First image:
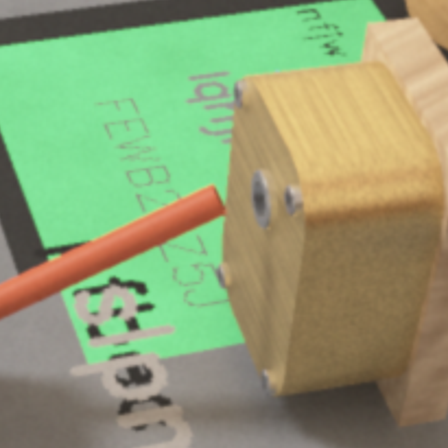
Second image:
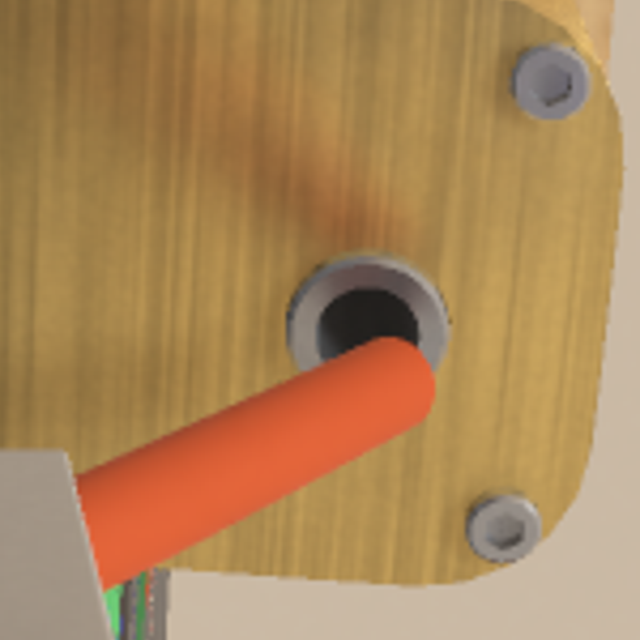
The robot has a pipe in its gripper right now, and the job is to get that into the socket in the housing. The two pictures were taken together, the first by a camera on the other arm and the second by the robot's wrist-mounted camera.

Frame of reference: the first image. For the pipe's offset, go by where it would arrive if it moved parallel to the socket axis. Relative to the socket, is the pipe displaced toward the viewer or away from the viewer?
Toward the viewer
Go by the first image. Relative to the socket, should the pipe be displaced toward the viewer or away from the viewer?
Away from the viewer
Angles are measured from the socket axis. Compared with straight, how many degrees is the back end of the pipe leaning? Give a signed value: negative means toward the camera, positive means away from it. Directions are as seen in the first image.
+23°
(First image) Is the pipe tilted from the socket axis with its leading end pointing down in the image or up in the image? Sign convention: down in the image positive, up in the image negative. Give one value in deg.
-17
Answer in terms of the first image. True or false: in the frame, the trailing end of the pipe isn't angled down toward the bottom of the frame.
False
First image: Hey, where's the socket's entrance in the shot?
(259, 200)
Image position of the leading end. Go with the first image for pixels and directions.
(219, 199)
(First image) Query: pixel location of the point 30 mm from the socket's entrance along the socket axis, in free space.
(100, 221)
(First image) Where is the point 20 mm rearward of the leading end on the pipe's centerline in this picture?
(122, 244)
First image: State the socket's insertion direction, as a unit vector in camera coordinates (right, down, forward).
[0.97, -0.16, 0.19]
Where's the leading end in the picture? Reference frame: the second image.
(392, 384)
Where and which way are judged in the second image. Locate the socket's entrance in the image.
(367, 336)
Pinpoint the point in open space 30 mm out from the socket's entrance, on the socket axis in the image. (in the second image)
(370, 539)
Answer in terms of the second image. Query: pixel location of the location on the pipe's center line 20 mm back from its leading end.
(234, 462)
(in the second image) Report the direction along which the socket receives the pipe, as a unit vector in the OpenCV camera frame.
[0.20, -0.32, 0.93]
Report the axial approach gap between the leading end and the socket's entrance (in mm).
7.8 mm
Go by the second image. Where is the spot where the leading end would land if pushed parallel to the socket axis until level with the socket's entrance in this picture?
(390, 338)
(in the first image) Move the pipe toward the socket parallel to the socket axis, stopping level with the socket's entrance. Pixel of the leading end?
(260, 193)
